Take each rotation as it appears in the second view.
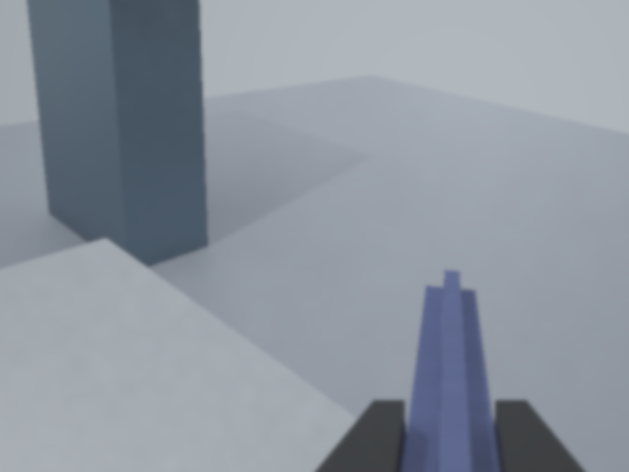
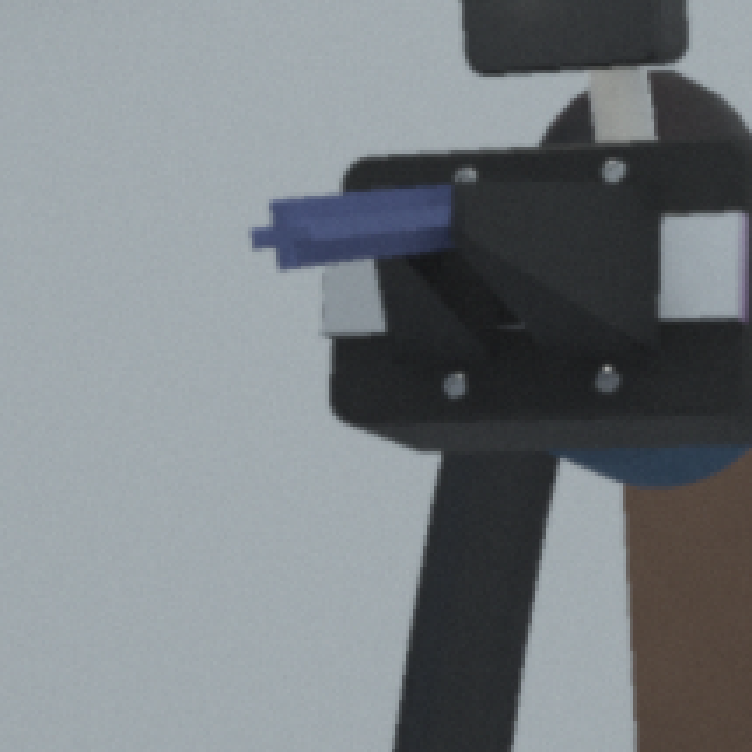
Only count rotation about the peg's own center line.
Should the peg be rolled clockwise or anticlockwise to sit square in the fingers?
clockwise
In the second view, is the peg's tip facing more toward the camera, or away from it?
toward
